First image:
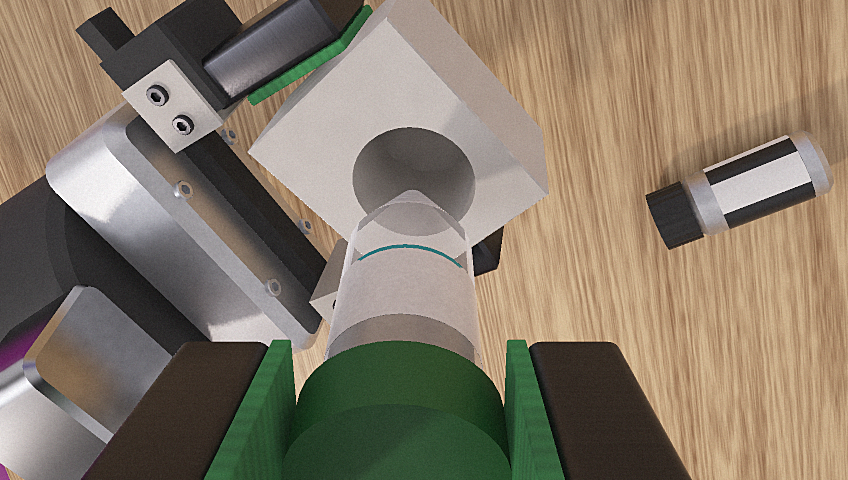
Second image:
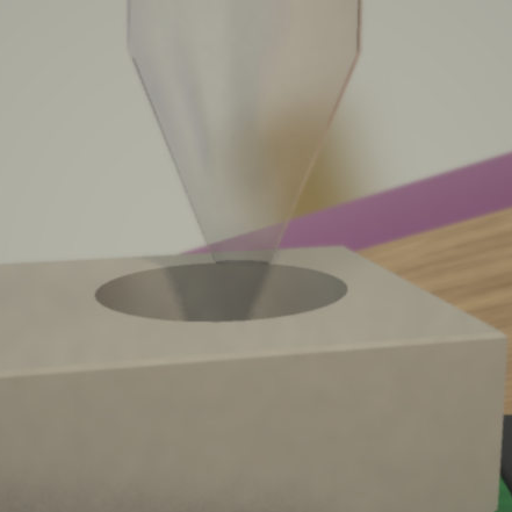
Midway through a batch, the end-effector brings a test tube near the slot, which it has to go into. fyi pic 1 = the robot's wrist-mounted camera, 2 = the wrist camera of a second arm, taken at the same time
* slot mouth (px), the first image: (413, 184)
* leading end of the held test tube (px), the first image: (412, 201)
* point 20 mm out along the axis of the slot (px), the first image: (400, 239)
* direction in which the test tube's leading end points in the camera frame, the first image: [0.01, -0.54, 0.84]
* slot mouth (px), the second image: (221, 287)
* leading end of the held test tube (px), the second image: (242, 262)
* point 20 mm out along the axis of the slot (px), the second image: (216, 81)
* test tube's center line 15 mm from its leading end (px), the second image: (243, 106)
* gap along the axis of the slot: 3 mm
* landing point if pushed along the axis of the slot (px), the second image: (242, 289)
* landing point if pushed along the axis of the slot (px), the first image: (414, 195)

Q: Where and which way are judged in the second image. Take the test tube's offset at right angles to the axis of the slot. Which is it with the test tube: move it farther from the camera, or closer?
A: Move it farther from the camera, 1 mm.

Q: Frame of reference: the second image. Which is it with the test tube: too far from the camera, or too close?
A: Too close to the camera, 1 mm.

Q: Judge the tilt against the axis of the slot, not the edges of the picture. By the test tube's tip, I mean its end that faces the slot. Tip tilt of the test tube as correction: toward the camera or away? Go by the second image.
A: As correction, the tip should be tilted 5° away from the camera.

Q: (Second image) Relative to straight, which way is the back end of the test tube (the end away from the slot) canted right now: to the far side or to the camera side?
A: Far side

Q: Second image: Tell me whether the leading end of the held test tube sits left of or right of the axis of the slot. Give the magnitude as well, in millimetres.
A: right, 2 mm

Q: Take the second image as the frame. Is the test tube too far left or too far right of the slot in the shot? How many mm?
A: Right, 2 mm

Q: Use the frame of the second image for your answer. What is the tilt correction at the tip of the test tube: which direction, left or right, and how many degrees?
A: Right, 2°
